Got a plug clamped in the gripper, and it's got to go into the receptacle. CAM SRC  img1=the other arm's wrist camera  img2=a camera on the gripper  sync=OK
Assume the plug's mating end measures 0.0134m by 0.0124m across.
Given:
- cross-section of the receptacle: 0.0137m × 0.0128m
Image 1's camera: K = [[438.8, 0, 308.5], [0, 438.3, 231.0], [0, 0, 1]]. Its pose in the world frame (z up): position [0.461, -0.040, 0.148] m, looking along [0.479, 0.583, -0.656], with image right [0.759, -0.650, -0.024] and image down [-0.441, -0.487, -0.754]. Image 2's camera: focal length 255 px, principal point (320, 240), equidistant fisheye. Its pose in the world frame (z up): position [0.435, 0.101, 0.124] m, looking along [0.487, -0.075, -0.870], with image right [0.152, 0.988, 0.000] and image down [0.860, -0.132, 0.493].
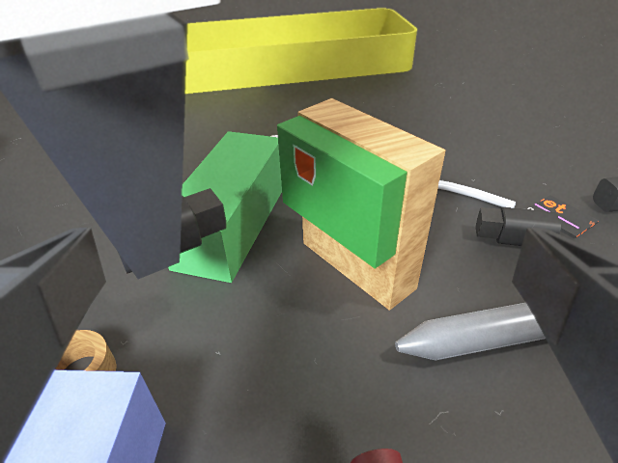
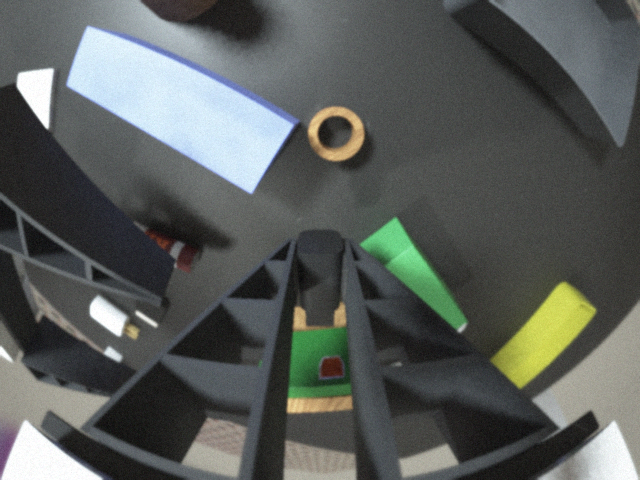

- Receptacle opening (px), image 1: (304, 166)
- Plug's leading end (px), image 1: (219, 209)
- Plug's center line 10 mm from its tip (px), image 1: (195, 218)
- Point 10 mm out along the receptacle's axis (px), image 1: (286, 174)
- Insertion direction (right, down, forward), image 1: [0.76, -0.44, 0.48]
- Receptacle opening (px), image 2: (331, 367)
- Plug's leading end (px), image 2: (320, 316)
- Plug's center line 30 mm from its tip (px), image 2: (320, 262)
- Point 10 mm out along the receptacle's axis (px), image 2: (329, 357)
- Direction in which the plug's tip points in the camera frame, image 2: [0.00, 0.87, 0.50]
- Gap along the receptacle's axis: 44 mm
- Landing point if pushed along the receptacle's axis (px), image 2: (331, 365)
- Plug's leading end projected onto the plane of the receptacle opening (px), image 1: (304, 168)
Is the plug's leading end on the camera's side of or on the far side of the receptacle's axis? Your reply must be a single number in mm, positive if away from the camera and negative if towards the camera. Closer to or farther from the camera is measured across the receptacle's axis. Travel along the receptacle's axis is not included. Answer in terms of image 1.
1
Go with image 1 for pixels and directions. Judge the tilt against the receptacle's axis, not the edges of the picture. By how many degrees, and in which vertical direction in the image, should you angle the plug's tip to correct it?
6° up
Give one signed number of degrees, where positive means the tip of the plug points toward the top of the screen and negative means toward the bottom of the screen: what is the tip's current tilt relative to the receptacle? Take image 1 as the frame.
-6
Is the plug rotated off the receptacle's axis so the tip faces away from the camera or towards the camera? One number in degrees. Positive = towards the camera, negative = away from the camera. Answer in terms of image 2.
-2
